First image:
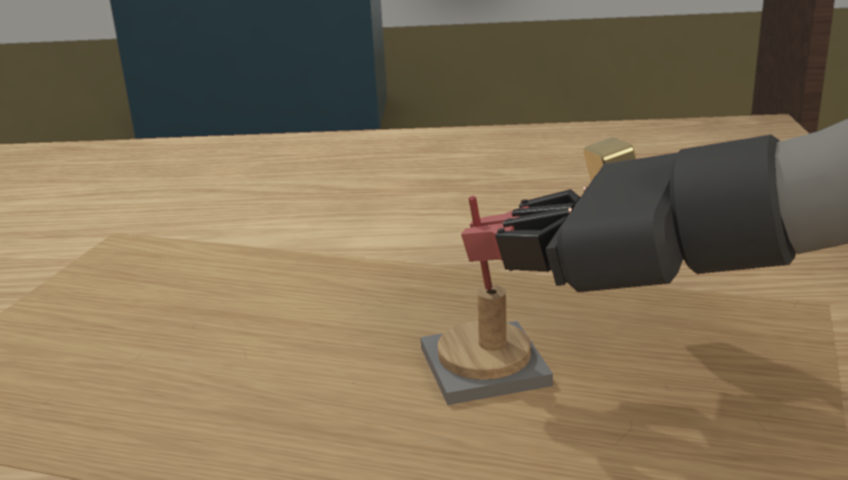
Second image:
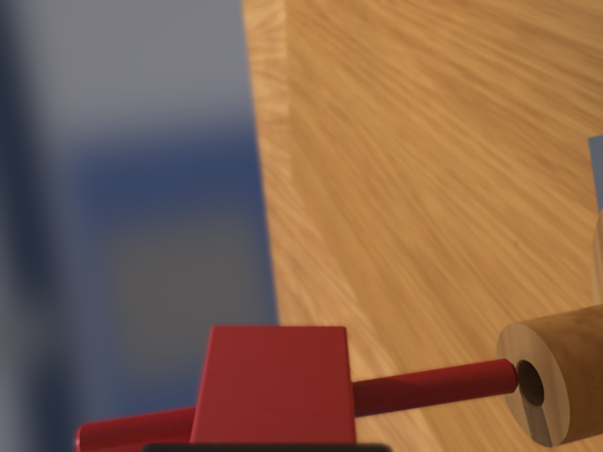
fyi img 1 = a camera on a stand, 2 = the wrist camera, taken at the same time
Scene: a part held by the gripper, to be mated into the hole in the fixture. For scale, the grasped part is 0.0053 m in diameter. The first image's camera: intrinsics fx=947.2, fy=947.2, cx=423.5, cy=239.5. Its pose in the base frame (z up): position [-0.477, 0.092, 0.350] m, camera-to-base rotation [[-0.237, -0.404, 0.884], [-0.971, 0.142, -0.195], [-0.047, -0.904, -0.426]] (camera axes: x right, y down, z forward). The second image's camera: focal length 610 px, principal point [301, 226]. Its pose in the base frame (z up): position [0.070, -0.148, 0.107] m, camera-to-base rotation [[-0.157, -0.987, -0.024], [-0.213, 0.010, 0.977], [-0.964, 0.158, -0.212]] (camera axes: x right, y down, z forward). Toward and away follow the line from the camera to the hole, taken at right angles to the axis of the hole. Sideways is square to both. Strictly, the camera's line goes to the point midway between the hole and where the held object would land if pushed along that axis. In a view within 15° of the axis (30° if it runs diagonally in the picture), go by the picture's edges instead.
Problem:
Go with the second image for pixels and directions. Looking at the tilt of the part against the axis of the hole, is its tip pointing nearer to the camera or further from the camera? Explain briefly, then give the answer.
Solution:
If it were straight, the part would be seen about 62° from end-on
It's seen about 69° from end-on
Its tail end leans 69 - 62 = 7° further from the camera, so its tip points nearer to the camera
So: Nearer
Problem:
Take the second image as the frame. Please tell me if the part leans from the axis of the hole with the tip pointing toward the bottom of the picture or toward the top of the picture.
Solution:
Down
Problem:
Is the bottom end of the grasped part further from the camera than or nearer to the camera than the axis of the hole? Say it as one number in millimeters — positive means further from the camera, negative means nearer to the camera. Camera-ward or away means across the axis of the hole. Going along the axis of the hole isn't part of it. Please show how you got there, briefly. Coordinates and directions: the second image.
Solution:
The second image: tip at [513, 374], hole at [529, 383]
The first image: tip at [488, 288], hole at [491, 291]
Let g be the gap along the axis, d the offset away from the second image's camera, and s the offset downward in the second image
s ≈ -1.8 mm
In the second image it looks 1.9 mm out along the axis: 0.88 g + 0.48 d = 1.9
In the first image it looks -1.7 mm across the axis (right is positive): -0.8 d + 0.6 s = -1.7
Solving: g = 1.7 mm, d = 0.8 mm
So: +0.8
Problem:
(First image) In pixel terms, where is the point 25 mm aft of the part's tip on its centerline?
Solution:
[482, 254]
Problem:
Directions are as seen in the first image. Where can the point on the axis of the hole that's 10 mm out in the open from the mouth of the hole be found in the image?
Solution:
[491, 277]
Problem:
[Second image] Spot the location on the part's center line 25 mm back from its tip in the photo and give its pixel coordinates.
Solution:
[353, 400]
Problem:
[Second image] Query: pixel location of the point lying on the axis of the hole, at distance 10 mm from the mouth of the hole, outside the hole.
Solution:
[469, 398]
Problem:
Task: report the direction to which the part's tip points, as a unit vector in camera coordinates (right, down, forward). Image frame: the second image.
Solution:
[0.99, -0.13, 0.07]
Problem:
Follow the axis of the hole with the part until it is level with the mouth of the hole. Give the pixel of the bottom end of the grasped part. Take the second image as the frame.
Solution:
[522, 372]
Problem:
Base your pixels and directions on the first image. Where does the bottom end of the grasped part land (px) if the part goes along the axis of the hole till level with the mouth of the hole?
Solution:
[488, 290]
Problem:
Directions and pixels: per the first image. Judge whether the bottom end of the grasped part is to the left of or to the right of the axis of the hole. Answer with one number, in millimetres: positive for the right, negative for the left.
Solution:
-1.7
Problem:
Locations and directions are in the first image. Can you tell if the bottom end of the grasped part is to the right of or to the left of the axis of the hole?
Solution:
Left
